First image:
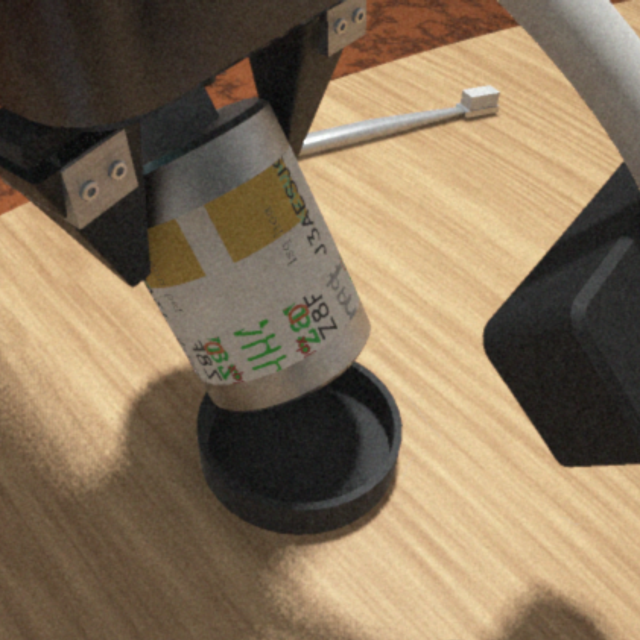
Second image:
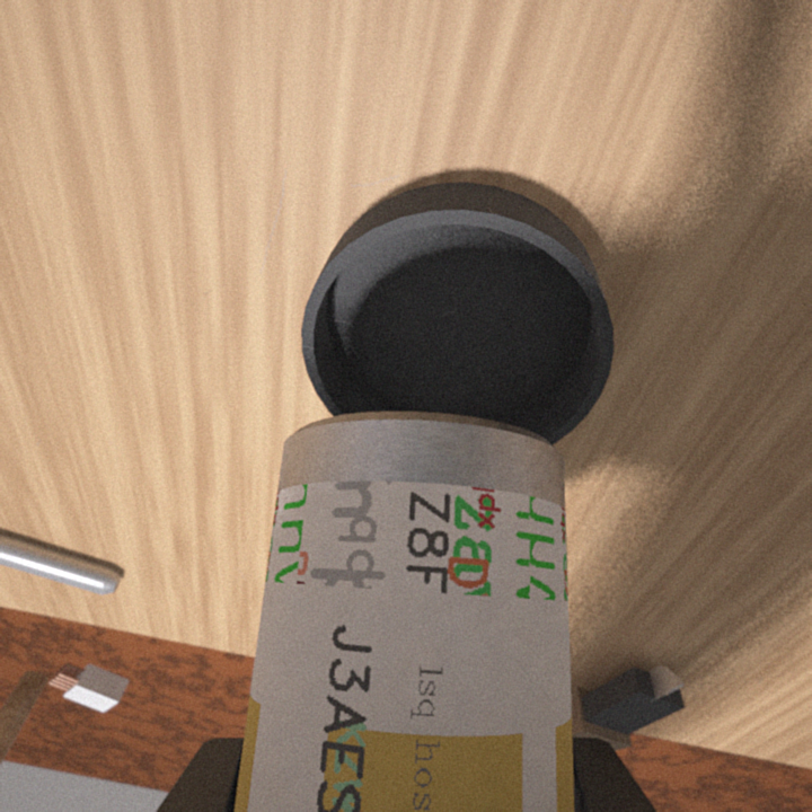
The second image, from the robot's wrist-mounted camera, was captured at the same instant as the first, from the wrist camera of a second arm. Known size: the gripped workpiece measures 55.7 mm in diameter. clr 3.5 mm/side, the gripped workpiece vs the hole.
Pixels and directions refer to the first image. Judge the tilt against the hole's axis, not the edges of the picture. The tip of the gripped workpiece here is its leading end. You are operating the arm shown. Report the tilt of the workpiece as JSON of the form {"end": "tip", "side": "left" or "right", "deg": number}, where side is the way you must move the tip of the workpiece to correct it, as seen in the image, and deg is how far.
{"end": "tip", "side": "left", "deg": 26}

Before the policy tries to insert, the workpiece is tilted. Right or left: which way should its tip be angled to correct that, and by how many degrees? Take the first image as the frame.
Left, 26 degrees

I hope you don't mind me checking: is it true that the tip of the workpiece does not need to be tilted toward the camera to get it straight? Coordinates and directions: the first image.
Yes

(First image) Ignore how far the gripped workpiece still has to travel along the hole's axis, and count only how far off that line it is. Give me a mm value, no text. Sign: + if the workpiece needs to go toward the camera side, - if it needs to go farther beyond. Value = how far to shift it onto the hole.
9

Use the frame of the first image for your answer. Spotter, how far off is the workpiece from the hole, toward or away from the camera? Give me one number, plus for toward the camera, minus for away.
-9 mm

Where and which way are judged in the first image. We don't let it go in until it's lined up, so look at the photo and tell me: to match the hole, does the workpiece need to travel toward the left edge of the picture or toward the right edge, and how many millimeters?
Toward the right edge, 4 mm

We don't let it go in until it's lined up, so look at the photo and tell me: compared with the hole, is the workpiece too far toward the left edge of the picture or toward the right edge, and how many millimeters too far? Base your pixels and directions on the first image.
Toward the left edge, 4 mm
